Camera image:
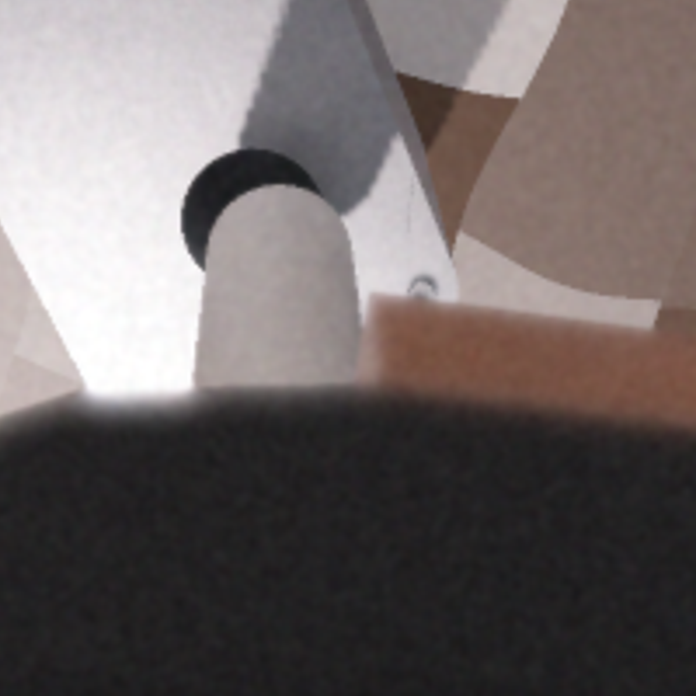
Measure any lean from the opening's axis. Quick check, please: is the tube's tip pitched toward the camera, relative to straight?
No

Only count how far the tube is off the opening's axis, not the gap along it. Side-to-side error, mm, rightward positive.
4 mm

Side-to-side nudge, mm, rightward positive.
-4 mm

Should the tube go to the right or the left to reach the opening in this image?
The left
